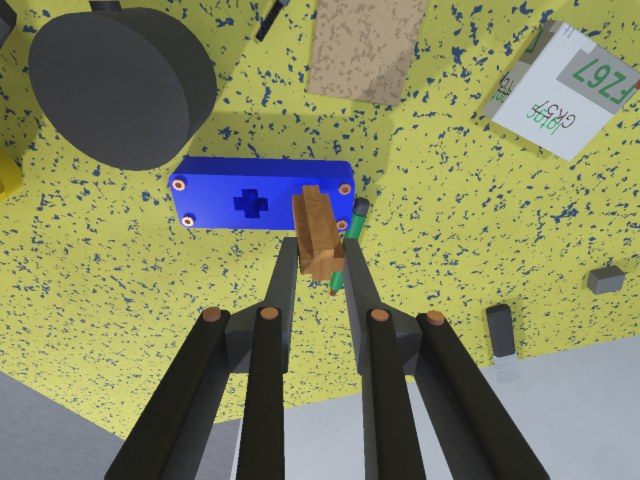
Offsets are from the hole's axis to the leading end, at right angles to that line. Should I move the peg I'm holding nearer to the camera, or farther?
I should move it farther.

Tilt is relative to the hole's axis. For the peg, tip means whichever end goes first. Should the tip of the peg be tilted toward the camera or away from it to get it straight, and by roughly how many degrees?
Away from the camera, 4°

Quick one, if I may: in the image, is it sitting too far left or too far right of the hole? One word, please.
right

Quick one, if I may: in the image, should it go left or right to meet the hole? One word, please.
left

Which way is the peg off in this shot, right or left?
It's off to the right.

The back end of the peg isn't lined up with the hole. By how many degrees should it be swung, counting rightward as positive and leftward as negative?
-8°
